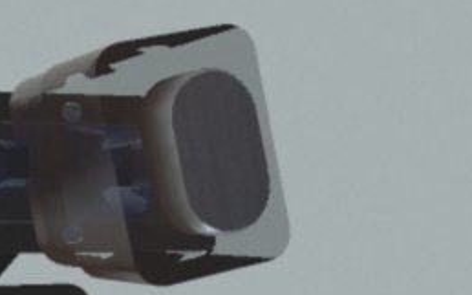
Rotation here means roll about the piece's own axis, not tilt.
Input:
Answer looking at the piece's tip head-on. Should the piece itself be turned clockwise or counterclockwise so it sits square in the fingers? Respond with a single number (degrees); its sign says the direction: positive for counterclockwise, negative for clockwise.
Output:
-12
